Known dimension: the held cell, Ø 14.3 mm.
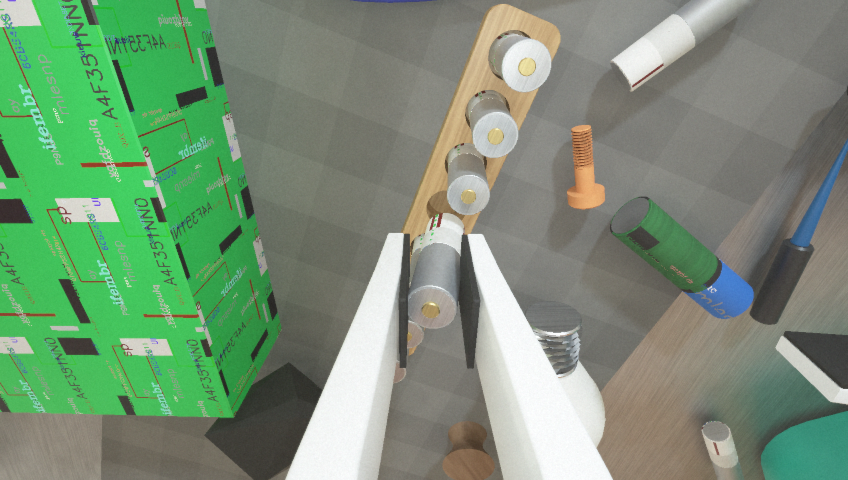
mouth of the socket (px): (446, 209)
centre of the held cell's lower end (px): (445, 230)
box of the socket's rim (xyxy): [426, 190, 466, 227]
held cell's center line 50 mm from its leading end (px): (431, 308)
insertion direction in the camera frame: [0.05, -0.47, 0.88]
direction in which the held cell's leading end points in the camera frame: [0.12, -0.46, 0.88]
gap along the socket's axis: 26 mm
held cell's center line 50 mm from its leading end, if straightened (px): (443, 310)
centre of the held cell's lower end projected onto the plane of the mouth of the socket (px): (446, 204)
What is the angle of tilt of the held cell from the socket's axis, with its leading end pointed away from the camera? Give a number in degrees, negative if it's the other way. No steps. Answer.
0.5
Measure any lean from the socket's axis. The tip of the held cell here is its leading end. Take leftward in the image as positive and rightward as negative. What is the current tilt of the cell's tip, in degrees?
-3.7°
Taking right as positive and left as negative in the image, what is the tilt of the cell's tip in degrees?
3.7°
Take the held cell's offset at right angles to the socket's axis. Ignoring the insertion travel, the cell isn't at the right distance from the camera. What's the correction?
Move it farther from the camera.
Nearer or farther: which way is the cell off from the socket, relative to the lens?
Nearer
